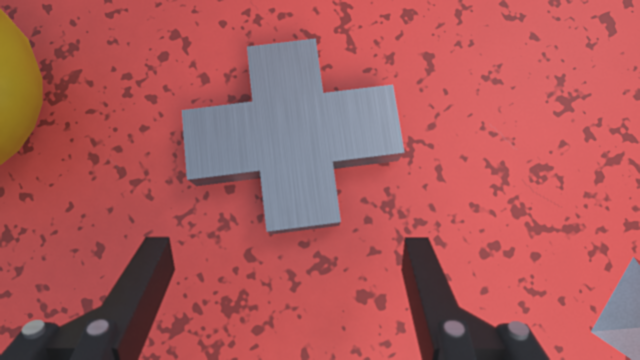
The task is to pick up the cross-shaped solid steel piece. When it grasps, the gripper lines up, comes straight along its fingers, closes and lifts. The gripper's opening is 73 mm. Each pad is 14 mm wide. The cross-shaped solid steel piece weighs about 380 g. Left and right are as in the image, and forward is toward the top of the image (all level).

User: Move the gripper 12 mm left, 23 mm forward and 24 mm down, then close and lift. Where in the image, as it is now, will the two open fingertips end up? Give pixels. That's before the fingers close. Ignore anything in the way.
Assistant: (162, 194) and (357, 195)

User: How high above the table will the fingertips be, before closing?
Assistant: 11 mm

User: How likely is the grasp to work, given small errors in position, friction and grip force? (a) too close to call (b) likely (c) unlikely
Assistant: b

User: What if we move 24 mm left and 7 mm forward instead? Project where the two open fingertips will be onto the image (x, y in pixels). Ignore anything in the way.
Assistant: (100, 230) and (328, 231)

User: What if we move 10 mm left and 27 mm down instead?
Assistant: (166, 257) and (363, 257)
